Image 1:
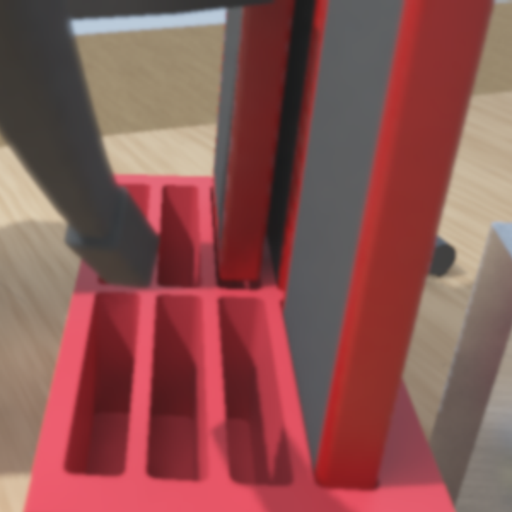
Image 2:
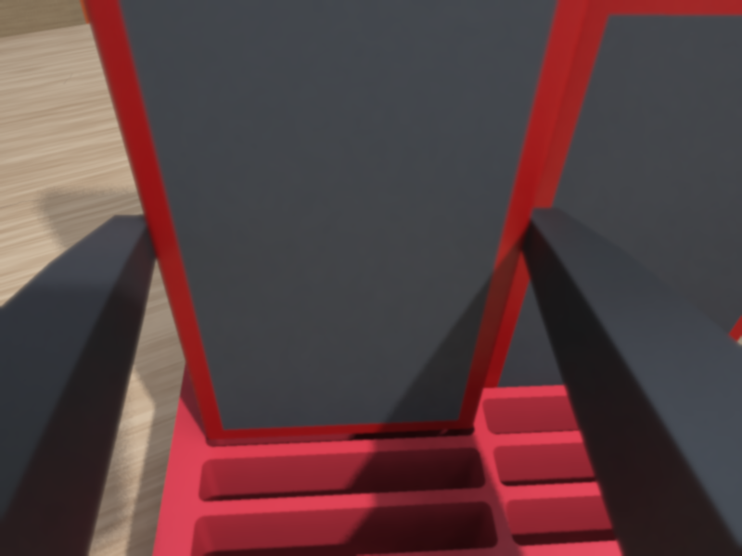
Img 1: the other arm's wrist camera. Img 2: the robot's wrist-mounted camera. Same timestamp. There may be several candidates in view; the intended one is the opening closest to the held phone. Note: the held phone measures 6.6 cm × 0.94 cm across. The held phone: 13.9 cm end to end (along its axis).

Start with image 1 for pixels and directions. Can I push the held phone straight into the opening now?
Yes. It's lined up and straight, so guide it straight in.
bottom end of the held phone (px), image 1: (232, 225)
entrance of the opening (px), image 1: (232, 231)
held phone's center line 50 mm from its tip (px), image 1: (253, 20)
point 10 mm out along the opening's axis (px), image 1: (236, 195)
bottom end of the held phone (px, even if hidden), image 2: (341, 419)
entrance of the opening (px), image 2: (341, 422)
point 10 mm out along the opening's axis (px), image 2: (341, 399)
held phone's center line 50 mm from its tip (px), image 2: (341, 279)
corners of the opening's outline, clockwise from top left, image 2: (209, 409), (468, 399), (476, 435), (204, 447)
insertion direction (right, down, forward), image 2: [-0.03, 0.71, 0.71]
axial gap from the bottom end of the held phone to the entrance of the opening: 1.7 mm
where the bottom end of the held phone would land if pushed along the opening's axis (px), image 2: (341, 422)
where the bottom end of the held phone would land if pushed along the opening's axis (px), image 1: (232, 231)
